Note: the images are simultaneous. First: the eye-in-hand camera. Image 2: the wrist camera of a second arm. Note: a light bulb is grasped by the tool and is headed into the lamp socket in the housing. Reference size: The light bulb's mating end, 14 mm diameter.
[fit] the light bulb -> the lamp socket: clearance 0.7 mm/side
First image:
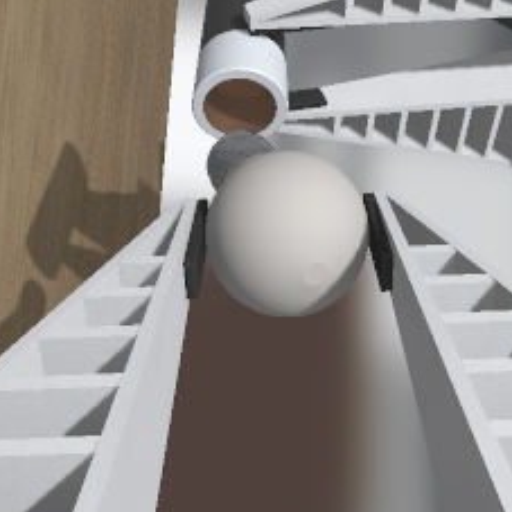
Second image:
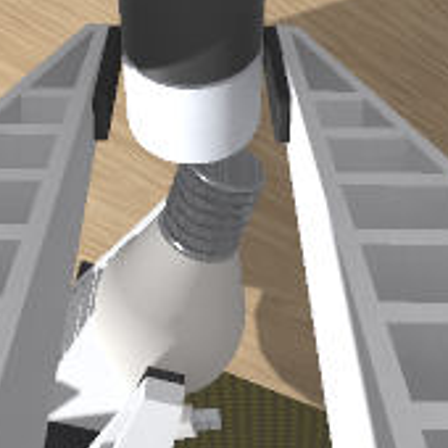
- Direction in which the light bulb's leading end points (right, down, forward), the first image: [-0.31, -0.29, 0.91]
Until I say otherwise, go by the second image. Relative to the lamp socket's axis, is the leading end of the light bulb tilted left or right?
Right
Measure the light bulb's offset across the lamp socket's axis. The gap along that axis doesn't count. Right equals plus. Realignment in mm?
-5 mm
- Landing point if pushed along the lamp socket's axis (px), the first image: (240, 127)
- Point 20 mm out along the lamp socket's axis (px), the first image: (236, 174)
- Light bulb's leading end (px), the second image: (226, 160)
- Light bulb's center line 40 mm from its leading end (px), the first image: (309, 264)
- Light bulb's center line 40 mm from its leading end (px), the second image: (152, 353)
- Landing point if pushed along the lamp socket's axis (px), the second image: (226, 112)
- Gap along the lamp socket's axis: 11 mm
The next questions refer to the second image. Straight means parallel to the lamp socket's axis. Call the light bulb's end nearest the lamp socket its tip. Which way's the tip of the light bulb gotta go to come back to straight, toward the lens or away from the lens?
Toward
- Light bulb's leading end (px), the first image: (239, 161)
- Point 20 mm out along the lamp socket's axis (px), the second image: (195, 196)
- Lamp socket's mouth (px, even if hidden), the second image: (194, 112)
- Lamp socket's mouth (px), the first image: (240, 108)
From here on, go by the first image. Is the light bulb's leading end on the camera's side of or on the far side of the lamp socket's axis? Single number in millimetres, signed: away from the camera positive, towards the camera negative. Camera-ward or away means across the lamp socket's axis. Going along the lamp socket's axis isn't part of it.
5
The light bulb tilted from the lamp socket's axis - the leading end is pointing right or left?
Left
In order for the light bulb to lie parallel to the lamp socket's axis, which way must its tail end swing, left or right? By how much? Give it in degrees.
Left, 15°
